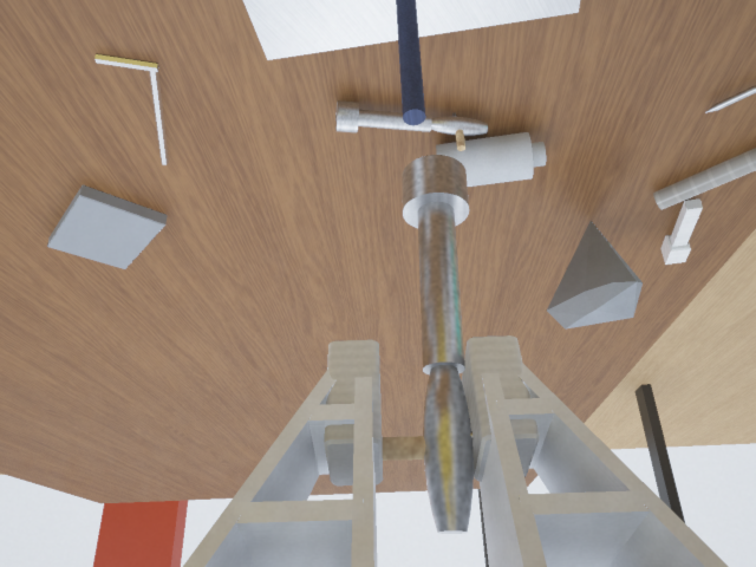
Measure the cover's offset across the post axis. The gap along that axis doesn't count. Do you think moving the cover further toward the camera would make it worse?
Yes
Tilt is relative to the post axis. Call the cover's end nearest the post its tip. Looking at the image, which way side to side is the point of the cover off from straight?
Right
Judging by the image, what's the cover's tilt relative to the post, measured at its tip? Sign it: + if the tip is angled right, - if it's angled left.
2°
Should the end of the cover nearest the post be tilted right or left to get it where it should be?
left
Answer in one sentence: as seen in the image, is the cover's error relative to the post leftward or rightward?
Its error is rightward.
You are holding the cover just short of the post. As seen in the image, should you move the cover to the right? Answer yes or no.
No
